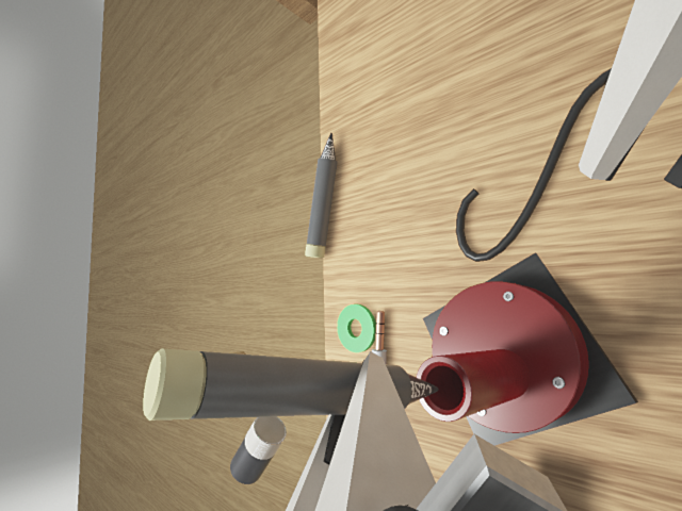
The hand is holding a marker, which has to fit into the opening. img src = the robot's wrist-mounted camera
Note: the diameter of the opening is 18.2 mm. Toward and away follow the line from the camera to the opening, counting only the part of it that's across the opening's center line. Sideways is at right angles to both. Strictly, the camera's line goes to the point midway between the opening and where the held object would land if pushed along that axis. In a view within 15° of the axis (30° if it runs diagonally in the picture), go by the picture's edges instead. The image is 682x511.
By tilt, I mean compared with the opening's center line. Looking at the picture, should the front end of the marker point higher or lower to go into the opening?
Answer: higher
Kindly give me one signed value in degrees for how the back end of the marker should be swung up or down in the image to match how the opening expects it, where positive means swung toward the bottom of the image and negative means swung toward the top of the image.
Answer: +8°
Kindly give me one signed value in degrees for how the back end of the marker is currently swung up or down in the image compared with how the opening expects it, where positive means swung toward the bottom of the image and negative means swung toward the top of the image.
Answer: -8°
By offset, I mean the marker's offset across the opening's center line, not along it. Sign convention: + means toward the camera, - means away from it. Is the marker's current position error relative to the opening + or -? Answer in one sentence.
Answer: The error is -.
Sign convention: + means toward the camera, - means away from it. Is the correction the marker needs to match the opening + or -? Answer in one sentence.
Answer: The correction is +.
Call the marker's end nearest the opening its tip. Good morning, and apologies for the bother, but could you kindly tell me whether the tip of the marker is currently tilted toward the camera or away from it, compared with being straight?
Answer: Toward
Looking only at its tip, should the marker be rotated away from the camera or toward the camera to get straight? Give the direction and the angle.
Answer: Away from the camera, 7°
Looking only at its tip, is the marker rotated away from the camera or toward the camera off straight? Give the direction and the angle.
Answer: Toward the camera, 7°
